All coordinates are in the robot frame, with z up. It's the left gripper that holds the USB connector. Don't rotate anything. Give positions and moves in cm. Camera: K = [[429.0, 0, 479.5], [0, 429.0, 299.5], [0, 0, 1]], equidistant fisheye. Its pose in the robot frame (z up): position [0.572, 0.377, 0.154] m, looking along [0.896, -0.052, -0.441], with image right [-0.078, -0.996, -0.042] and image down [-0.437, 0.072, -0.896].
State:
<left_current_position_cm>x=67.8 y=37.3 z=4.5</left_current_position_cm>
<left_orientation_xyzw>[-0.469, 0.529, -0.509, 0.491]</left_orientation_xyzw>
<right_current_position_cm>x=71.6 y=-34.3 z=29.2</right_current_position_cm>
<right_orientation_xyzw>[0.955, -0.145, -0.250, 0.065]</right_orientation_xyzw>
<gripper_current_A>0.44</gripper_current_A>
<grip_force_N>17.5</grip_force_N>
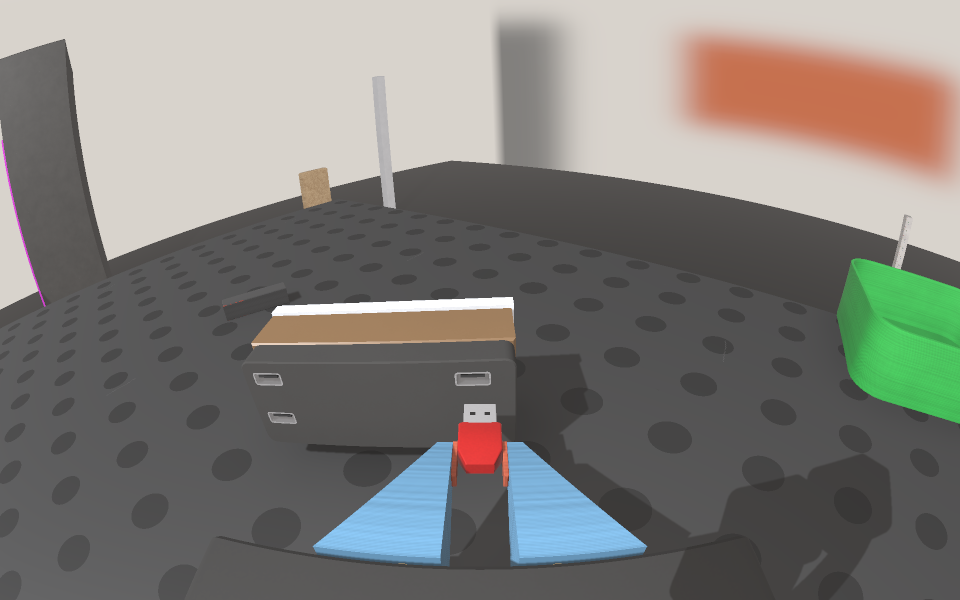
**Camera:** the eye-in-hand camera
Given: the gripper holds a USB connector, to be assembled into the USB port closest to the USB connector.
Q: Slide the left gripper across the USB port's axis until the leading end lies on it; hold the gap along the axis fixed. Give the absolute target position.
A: x=67.8 y=37.5 z=5.2
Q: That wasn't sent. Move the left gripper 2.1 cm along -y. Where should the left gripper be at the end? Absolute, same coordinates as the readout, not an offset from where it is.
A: x=67.8 y=35.2 z=4.5
